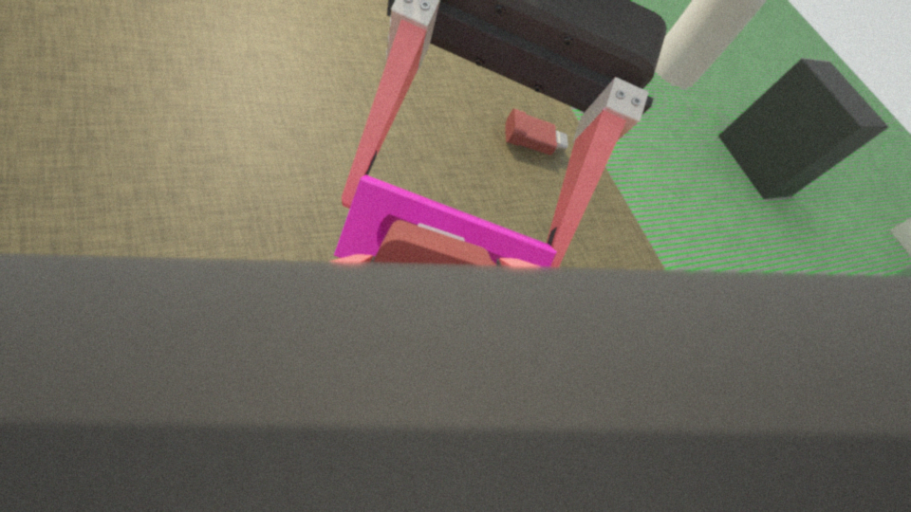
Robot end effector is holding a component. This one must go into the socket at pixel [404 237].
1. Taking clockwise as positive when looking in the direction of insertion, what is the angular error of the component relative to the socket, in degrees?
-2°

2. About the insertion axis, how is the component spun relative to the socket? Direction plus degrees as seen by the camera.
CCW 2°

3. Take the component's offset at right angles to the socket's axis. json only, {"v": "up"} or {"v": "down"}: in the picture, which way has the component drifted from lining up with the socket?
{"v": "up"}

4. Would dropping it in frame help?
Yes

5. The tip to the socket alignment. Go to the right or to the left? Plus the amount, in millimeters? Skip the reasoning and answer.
13.4 mm left

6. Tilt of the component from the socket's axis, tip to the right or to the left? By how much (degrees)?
0°
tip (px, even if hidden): (436, 245)
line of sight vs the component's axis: 11°

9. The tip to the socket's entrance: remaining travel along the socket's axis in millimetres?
Unclear from nearly end-on: roughly 11 to 34 mm. A side view would settle it.
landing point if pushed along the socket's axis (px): (437, 233)
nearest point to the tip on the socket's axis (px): (399, 249)
